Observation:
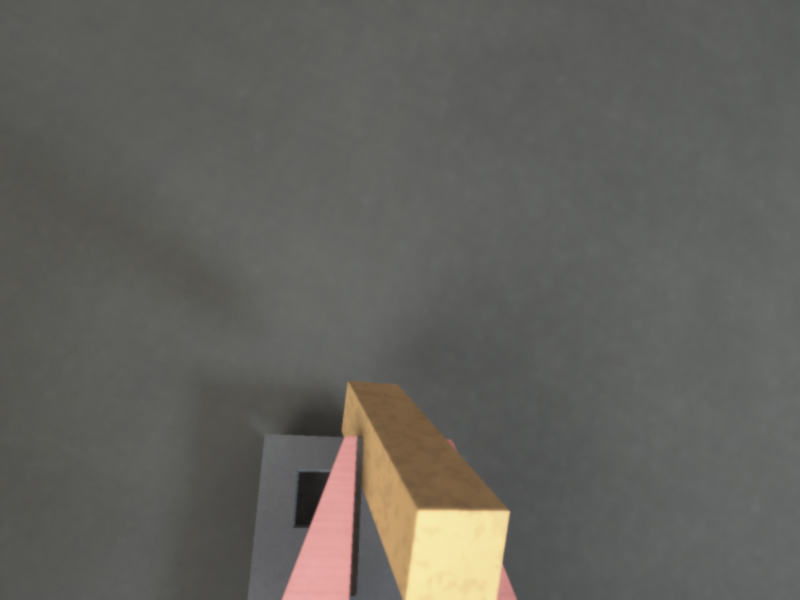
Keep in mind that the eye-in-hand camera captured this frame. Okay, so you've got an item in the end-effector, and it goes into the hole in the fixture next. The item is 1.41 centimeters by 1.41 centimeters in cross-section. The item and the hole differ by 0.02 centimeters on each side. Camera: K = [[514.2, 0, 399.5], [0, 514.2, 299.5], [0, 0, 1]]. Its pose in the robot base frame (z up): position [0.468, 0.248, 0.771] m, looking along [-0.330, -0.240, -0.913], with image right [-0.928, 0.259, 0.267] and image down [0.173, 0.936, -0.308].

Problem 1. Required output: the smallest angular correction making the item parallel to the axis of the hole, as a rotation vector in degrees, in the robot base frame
[23, -7, 0]
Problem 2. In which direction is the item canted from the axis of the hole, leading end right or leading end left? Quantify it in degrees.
Right, 0.5°
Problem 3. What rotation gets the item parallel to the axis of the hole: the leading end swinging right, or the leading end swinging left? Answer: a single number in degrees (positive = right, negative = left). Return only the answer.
-0.5
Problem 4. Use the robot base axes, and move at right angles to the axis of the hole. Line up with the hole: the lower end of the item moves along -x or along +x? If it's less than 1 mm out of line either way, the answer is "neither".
+x
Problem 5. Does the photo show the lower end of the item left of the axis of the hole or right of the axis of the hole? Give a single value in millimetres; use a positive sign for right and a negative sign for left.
10
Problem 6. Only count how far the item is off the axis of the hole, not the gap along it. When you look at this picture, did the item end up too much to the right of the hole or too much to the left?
right
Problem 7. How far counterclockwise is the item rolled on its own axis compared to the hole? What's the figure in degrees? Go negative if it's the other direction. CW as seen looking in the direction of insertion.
0.0
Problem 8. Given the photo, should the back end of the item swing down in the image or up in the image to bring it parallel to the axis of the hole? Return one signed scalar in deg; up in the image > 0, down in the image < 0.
24.0
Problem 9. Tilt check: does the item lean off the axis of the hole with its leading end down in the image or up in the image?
Up
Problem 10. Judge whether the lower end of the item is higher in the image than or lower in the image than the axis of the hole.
Higher
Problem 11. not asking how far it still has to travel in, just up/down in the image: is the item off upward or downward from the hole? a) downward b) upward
b
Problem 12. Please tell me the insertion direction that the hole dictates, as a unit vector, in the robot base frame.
[0.00, 0.00, -1.00]
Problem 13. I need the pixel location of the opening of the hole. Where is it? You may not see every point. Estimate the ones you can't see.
[322, 498]
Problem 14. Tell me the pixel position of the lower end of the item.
[369, 407]
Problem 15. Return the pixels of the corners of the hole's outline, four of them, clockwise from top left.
[299, 471], [348, 472], [345, 525], [294, 525]
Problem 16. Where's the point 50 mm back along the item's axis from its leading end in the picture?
[418, 489]
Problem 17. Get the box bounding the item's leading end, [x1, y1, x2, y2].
[341, 380, 397, 432]
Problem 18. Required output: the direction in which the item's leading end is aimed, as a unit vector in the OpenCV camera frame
[-0.24, -0.10, 0.97]
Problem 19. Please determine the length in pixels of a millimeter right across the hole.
3.5
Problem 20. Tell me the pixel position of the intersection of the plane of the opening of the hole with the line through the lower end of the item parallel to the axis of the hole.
[358, 413]
